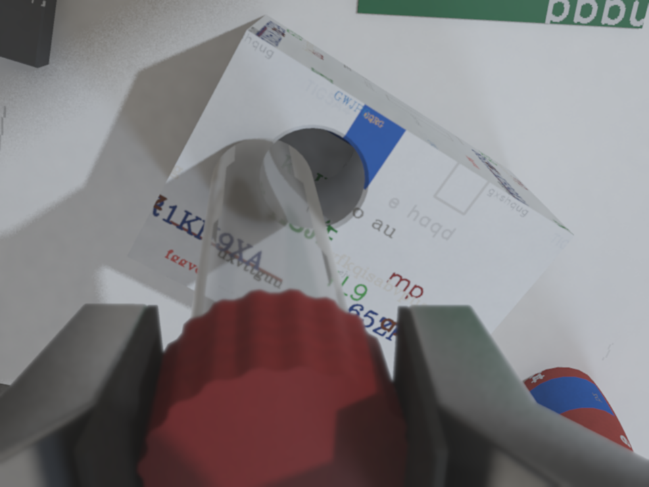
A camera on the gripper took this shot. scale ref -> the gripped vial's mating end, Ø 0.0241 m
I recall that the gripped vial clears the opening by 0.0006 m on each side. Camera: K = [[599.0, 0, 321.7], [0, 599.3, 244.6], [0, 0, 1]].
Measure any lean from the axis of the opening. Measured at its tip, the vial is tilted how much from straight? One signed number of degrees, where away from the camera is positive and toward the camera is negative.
-2.0°
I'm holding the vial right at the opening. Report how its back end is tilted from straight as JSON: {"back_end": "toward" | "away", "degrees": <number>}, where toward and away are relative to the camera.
{"back_end": "away", "degrees": 2.0}
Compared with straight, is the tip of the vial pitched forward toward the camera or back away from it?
The tip is pitched forward toward the camera.
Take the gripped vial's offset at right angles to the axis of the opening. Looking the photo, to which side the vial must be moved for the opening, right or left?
Right
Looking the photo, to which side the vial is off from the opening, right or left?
Left
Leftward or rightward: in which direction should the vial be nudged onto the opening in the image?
Rightward
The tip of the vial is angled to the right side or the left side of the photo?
It is angled to the left side.
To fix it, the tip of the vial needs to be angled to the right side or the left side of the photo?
It needs to be angled to the right side.
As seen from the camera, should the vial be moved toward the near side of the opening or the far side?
near
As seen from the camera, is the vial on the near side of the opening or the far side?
far
